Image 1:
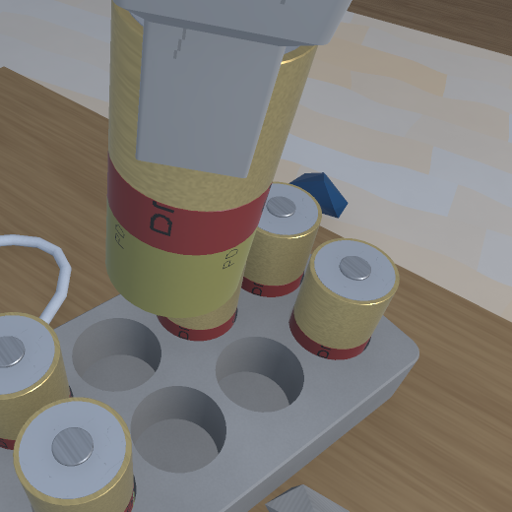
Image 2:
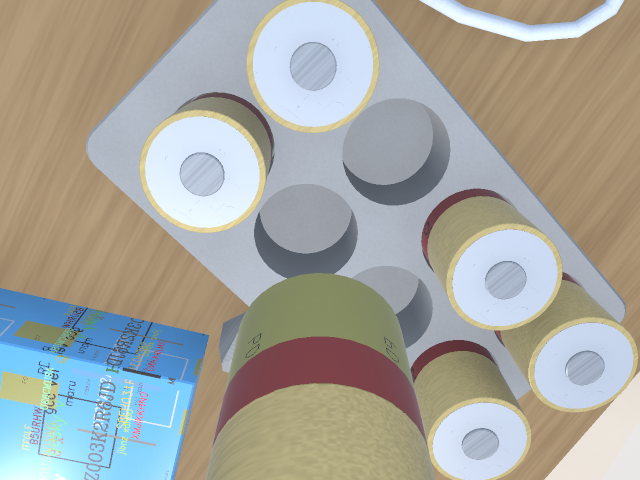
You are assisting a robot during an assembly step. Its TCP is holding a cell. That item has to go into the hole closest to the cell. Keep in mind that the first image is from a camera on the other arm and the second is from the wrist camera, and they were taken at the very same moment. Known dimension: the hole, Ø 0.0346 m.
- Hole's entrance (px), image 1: [178, 427]
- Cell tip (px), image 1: [173, 263]
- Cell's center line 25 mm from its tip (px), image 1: [187, 184]
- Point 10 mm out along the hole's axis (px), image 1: [180, 414]
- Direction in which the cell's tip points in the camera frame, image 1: [-0.14, 0.55, 0.83]
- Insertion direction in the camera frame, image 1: [-0.06, 0.58, 0.81]
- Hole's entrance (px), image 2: [306, 234]
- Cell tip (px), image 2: [320, 345]
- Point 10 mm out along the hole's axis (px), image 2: [306, 244]
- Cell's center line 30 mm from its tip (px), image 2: [320, 456]
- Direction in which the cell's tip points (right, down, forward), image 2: [0.00, -0.41, 0.91]
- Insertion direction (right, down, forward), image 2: [-0.03, -0.34, 0.94]
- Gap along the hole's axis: 81.9 mm
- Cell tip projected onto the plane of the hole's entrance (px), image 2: [313, 219]
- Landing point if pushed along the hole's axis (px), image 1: [165, 419]
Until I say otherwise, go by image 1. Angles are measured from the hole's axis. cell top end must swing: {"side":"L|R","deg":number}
{"side":"L","deg":4}
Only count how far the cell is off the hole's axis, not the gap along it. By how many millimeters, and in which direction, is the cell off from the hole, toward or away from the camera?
2.6 mm away from the camera
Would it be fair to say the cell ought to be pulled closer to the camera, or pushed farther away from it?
pulled
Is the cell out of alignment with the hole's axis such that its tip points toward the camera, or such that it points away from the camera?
Away
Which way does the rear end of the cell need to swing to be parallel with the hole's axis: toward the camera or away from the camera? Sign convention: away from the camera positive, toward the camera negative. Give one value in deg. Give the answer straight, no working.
2
